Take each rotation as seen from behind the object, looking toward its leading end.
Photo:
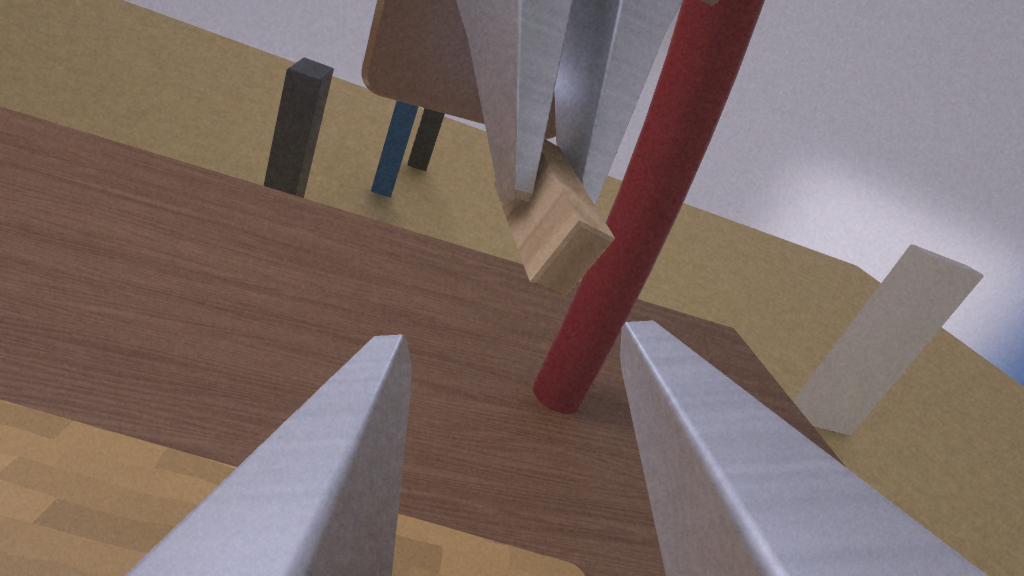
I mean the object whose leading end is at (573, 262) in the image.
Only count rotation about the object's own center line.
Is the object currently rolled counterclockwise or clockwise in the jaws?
counterclockwise
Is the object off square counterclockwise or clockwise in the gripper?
counterclockwise
